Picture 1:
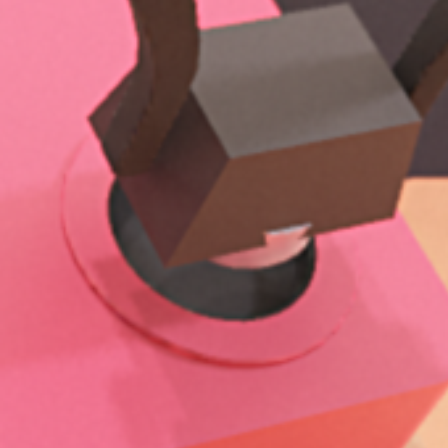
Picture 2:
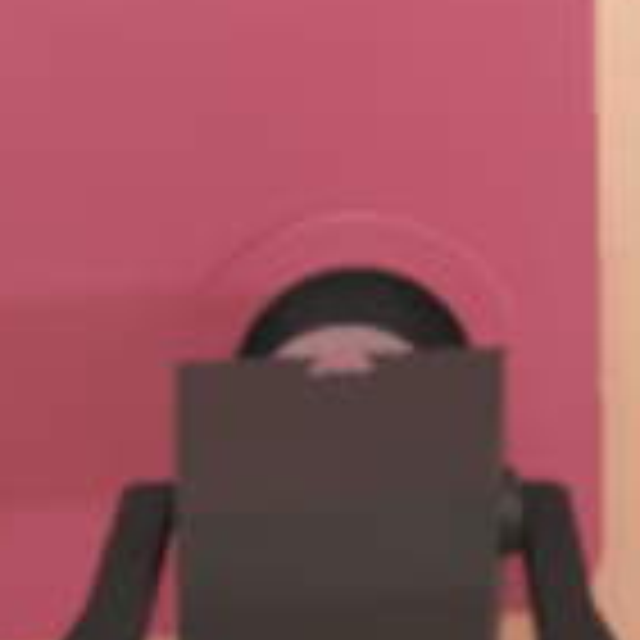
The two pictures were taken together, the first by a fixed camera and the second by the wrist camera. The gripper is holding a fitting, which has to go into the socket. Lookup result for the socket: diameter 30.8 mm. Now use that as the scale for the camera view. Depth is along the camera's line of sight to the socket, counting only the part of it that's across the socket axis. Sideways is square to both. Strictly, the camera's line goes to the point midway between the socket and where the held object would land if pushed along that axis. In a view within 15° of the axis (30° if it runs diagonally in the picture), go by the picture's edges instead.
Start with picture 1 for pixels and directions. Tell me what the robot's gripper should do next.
It's lined up and straight, so slide it straight in.

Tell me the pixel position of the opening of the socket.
(212,228)

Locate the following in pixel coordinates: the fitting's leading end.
(225,194)

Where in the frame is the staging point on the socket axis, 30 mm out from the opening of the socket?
(282,105)

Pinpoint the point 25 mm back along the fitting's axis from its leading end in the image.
(284,89)

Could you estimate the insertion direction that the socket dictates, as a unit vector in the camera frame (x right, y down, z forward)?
[-0.21, 0.66, 0.72]

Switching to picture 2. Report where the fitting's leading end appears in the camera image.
(345,430)

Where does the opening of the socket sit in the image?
(354,390)

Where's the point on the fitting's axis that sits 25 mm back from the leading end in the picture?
(336,593)

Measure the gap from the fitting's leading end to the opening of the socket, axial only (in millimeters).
8.3 mm

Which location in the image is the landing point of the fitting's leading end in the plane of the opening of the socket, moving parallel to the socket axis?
(347,388)

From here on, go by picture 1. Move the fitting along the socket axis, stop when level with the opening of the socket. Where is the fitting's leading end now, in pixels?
(206,227)
